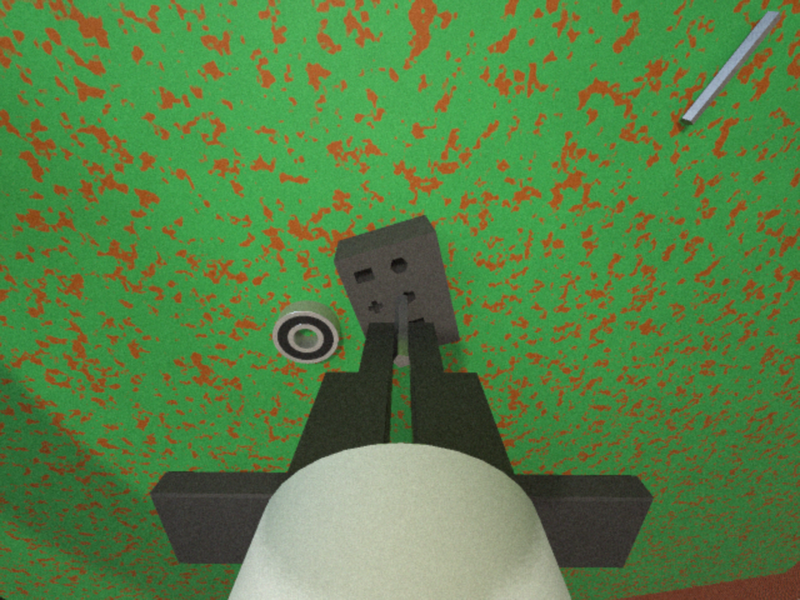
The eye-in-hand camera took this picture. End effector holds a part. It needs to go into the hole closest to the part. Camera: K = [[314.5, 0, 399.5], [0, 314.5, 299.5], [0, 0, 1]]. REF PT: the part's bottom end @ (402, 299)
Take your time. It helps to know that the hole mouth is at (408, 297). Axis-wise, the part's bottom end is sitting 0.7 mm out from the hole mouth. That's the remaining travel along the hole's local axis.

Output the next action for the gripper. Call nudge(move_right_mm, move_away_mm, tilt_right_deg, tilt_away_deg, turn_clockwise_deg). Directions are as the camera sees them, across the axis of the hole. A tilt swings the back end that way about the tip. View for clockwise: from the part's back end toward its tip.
nudge(4.0, 0.2, 6, 0, -9)
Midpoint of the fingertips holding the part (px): (401, 331)
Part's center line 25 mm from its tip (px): (401, 324)
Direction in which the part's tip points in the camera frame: [0.01, -0.51, 0.86]
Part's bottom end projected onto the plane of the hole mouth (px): (401, 298)
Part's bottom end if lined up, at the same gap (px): (408, 298)
